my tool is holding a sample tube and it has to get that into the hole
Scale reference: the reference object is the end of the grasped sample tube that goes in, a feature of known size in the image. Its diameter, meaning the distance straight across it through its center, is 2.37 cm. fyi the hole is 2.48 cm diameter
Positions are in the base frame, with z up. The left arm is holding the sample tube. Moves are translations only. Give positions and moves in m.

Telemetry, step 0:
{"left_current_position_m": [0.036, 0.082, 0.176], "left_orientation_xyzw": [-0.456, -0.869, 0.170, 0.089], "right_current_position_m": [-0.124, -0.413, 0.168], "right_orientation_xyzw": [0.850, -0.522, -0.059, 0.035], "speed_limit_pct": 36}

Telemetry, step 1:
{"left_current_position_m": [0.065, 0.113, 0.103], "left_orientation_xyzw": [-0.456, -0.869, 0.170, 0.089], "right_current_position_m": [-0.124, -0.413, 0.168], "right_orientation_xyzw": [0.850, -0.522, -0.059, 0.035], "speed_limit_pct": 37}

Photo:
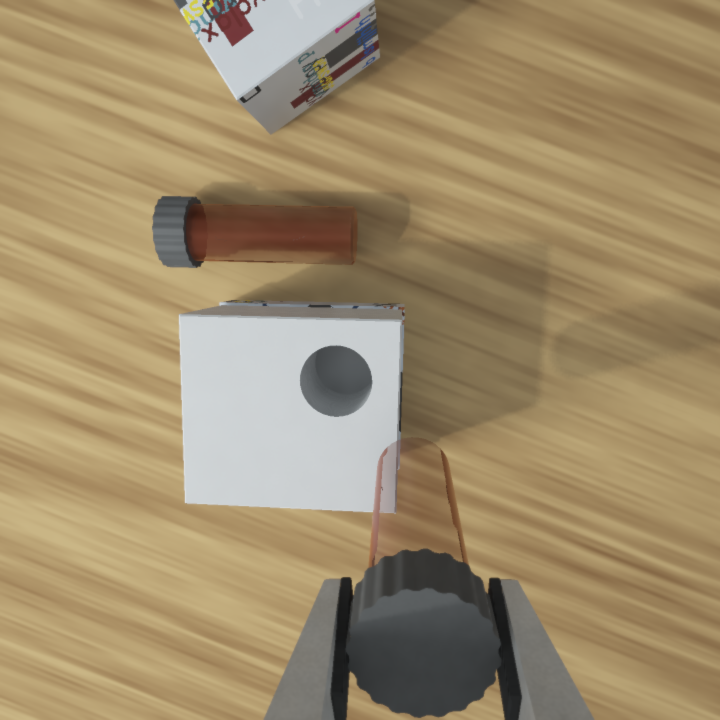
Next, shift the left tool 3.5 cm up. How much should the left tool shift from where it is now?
[0.000, 0.000, 0.035]
